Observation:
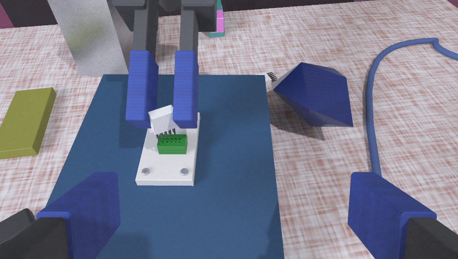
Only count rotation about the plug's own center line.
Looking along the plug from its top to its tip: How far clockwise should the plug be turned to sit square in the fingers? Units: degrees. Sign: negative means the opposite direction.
29
